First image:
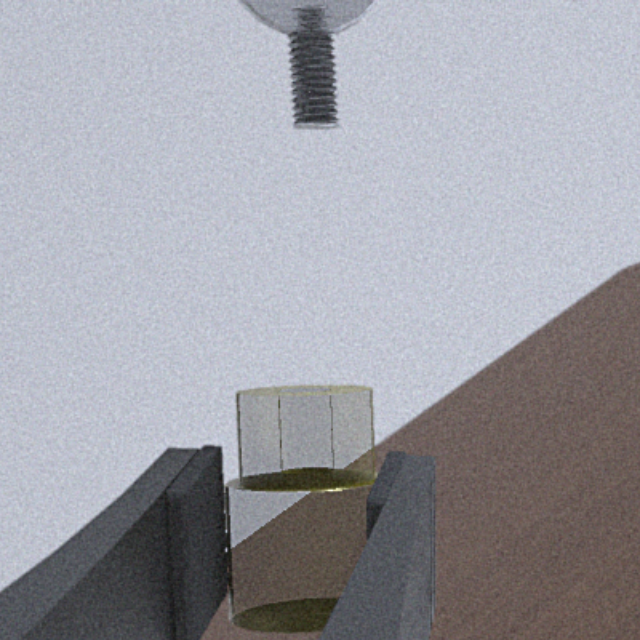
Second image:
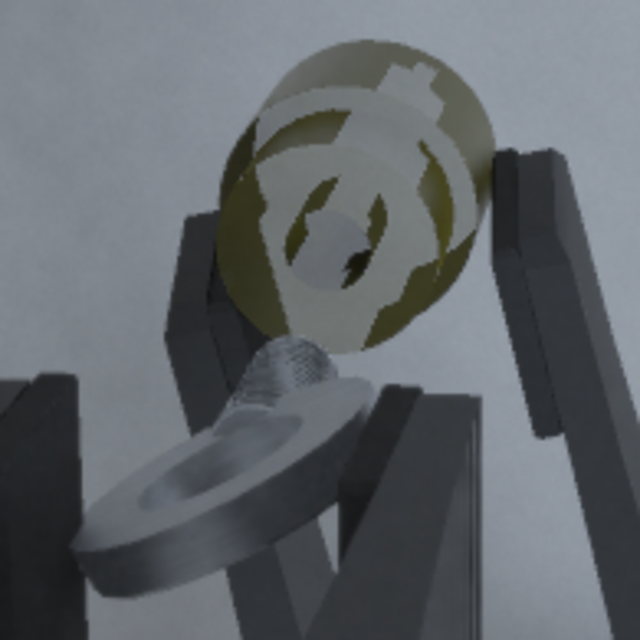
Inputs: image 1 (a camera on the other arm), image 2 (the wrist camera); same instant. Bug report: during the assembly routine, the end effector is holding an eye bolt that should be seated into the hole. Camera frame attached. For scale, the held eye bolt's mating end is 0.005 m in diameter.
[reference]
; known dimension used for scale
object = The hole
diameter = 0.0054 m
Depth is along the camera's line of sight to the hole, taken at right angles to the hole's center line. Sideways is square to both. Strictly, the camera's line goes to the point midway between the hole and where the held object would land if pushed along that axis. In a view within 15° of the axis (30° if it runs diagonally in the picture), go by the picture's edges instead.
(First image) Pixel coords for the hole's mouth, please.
(304, 390)

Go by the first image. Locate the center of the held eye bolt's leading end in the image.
(316, 127)

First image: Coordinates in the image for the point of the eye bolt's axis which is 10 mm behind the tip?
(310, 29)

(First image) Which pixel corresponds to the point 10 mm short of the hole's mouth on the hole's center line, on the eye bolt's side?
(300, 294)

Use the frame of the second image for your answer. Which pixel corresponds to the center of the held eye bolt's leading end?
(295, 375)

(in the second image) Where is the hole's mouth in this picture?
(327, 250)

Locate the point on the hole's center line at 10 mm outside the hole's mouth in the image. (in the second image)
(303, 295)

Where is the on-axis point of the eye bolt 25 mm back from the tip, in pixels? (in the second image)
(205, 539)

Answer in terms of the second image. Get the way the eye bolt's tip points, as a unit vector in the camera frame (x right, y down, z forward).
[-0.05, -0.31, 0.95]

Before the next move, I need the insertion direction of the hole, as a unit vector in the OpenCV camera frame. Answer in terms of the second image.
[-0.07, -0.30, 0.95]

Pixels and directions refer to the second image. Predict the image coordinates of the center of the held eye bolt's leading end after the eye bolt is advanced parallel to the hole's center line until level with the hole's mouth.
(361, 242)

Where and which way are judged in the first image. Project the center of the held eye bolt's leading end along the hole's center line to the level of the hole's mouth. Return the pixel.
(326, 389)

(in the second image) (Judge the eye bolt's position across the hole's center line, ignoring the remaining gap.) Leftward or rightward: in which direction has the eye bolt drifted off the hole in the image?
Rightward

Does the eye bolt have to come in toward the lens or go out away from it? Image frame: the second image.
out

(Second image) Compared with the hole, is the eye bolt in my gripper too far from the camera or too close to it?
It's too close to the camera.

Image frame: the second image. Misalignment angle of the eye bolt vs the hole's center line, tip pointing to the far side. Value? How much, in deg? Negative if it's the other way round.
-1

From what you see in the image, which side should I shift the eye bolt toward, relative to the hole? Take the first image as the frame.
The left

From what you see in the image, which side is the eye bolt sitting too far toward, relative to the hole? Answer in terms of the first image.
The right
